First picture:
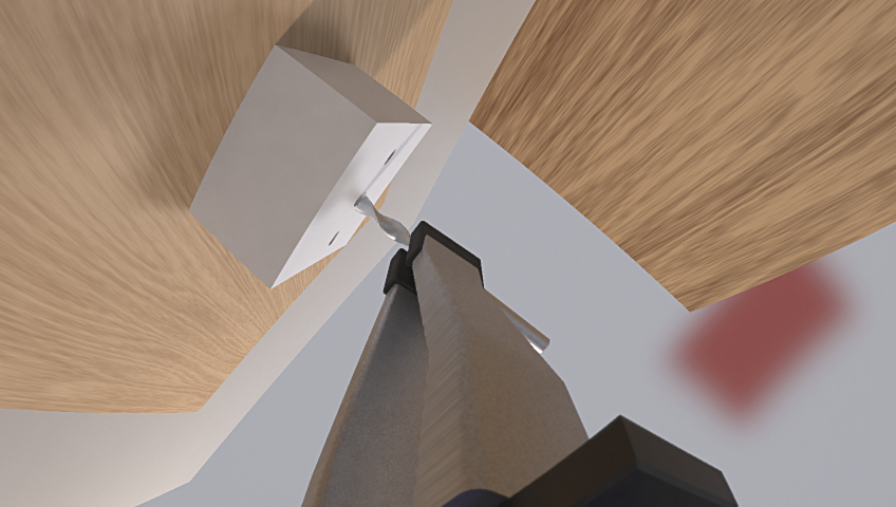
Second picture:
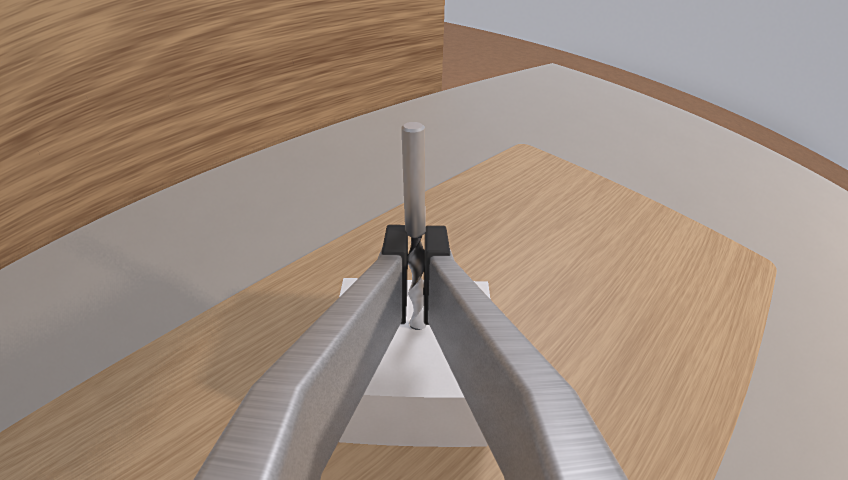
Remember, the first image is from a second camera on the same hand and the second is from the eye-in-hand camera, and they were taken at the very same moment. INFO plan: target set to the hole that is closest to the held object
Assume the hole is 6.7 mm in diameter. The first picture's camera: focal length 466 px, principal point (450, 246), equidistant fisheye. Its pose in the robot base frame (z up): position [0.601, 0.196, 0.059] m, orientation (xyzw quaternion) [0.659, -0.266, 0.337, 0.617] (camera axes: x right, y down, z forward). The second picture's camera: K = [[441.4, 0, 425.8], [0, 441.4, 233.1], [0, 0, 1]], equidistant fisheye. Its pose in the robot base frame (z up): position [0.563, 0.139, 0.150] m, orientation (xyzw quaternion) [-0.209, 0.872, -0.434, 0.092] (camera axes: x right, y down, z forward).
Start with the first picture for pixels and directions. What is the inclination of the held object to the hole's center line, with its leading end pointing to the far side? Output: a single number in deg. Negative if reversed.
1

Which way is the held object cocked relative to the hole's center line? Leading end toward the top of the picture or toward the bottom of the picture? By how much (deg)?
Down, 1 deg

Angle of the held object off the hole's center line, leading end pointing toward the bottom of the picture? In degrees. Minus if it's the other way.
1

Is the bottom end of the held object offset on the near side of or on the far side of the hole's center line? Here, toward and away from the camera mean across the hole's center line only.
Near side

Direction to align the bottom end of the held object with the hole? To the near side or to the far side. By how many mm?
Far side, 2.5 mm

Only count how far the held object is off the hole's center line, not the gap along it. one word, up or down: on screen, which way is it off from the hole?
down

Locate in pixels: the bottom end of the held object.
(360, 202)

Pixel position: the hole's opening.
(360, 199)

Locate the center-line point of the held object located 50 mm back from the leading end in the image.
(478, 295)

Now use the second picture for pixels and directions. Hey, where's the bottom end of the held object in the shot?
(417, 325)

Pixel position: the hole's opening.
(417, 322)

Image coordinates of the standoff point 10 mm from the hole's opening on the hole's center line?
(417, 304)

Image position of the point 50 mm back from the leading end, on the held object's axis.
(414, 215)

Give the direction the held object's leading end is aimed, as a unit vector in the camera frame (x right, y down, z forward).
[0.00, 0.79, 0.61]

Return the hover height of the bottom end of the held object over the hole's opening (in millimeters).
1.4 mm

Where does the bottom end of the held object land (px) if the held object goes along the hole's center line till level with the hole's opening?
(417, 328)

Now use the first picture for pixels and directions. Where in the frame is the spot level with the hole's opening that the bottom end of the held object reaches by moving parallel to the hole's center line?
(357, 200)
